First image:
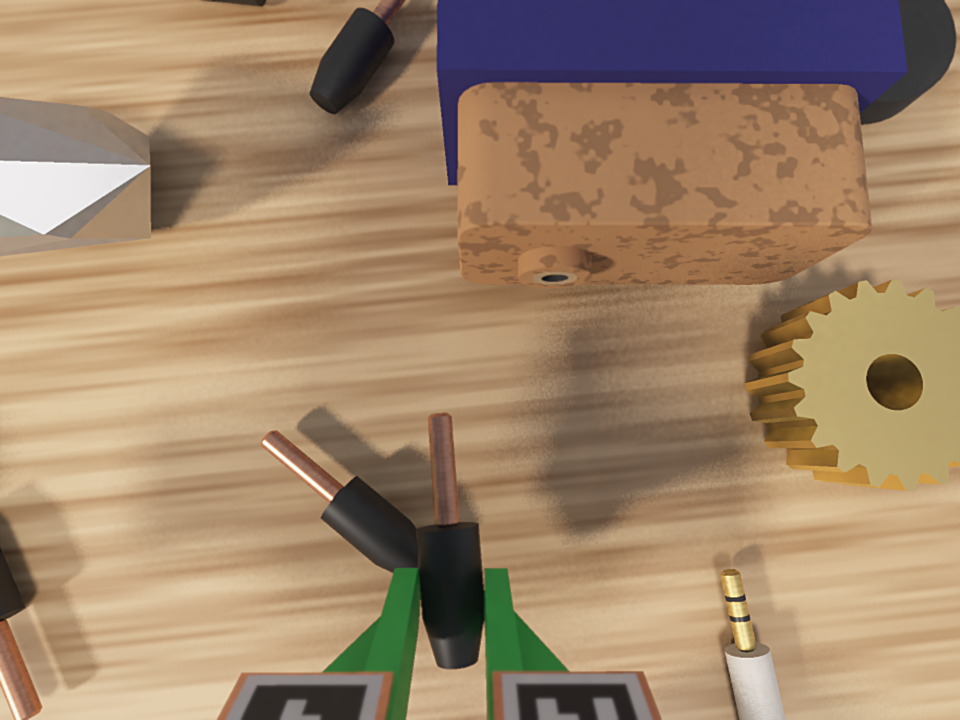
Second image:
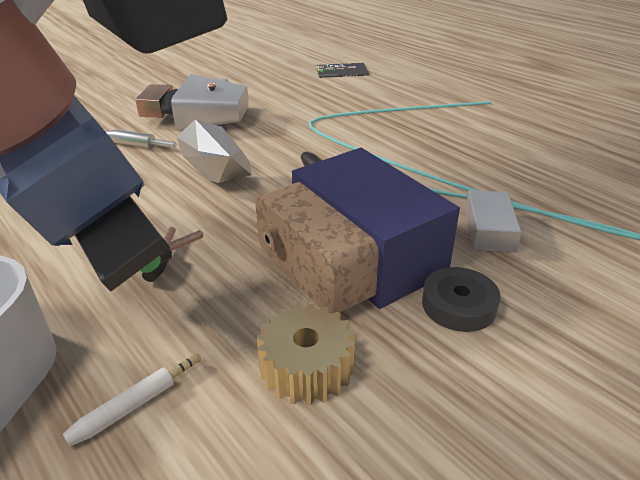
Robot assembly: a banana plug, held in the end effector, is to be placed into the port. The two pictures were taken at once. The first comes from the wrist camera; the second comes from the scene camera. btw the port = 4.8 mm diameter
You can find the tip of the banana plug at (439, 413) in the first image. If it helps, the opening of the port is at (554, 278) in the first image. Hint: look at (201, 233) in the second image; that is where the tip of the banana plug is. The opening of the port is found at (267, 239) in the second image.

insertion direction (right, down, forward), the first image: [0.00, -0.99, 0.15]
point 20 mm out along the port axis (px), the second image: (228, 254)
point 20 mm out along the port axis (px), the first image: (557, 393)
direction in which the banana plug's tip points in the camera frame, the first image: [-0.08, -0.98, 0.16]
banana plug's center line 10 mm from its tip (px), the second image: (182, 241)
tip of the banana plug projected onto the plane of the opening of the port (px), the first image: (440, 275)
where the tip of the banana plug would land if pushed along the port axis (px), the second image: (246, 217)

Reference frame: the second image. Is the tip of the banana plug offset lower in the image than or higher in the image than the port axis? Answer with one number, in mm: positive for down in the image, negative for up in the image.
-13

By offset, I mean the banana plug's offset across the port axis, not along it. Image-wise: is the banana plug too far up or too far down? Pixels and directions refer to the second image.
Too far up
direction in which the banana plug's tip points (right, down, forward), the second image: [0.78, -0.38, 0.51]

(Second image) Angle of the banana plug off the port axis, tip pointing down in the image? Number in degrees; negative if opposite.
-3

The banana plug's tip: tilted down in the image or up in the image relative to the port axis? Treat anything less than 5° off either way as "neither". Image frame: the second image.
neither

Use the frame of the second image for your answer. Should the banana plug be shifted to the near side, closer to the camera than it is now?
Yes

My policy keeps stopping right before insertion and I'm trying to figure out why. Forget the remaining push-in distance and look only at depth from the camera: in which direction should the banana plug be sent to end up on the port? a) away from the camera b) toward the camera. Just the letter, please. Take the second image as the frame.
b

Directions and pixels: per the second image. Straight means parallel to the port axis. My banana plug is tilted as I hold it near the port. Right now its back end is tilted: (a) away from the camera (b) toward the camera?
b

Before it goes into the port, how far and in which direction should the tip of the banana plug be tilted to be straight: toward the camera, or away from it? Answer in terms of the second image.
4° toward the camera
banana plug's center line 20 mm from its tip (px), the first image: (448, 539)
